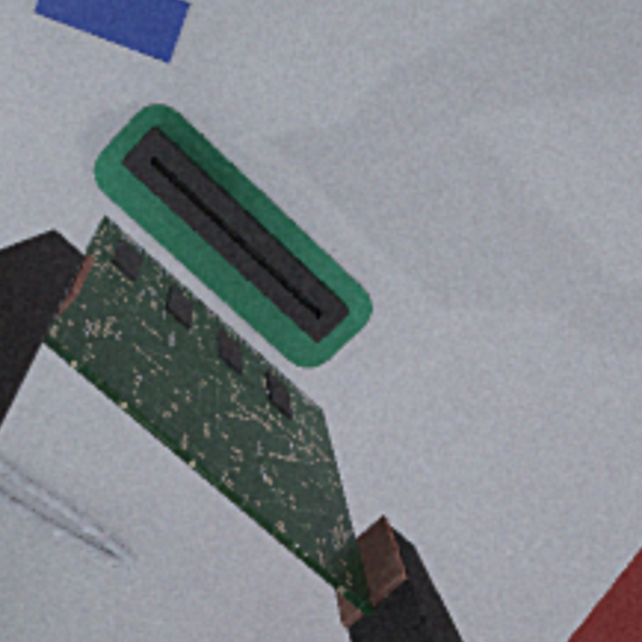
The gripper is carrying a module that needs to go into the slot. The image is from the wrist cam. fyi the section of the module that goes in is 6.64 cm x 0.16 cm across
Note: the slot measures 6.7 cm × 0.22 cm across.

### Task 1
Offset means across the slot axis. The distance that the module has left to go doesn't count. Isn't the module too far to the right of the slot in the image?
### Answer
No
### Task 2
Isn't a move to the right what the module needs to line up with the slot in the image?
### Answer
Yes
